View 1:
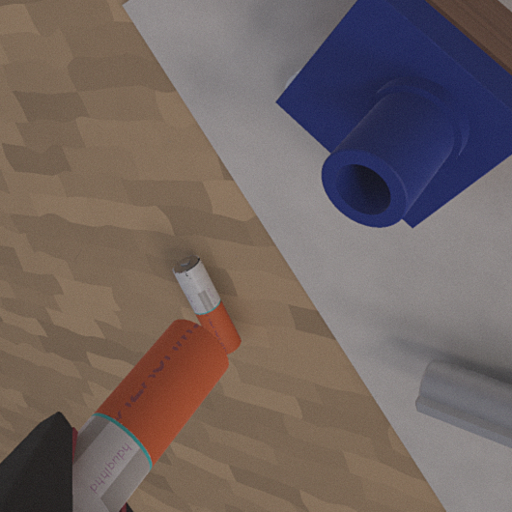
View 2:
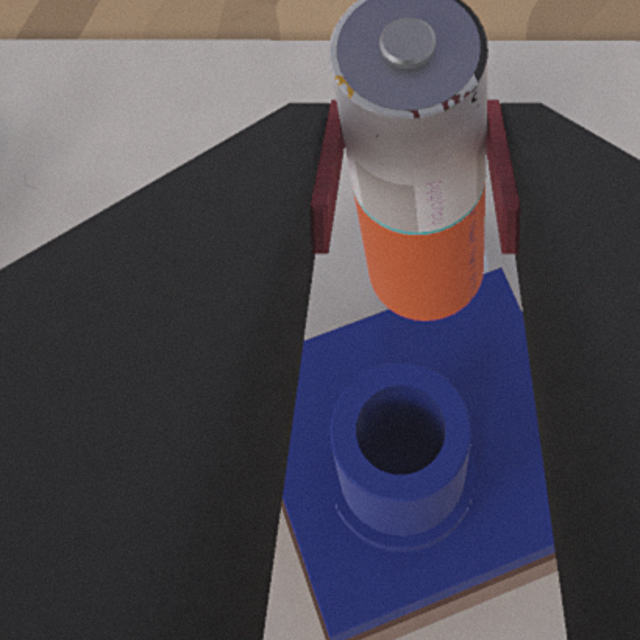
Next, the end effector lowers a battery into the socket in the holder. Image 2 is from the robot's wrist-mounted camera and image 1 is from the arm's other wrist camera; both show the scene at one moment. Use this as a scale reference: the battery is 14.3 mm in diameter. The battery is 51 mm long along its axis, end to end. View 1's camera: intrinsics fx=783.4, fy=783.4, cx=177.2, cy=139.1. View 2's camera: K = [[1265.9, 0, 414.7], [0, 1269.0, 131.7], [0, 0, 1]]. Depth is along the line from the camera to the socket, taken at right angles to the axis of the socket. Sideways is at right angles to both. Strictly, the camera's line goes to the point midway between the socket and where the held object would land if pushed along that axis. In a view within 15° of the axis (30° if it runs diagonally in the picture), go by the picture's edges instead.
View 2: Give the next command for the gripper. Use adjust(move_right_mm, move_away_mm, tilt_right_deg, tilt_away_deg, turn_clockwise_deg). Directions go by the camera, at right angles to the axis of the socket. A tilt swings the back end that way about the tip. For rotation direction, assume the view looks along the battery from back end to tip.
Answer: adjust(-3.8, -4.1, 2, -1, 0)
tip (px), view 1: x=200, y=344
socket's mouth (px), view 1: x=362, y=189
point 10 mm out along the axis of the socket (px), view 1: x=343, y=212
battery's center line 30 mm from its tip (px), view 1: x=104, y=462
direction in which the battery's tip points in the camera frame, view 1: [0.59, -0.54, 0.60]
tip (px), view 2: x=426, y=267
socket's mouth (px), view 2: x=400, y=429
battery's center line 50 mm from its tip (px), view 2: x=408, y=47
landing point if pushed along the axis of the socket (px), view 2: x=423, y=404
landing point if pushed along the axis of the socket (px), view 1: x=342, y=180
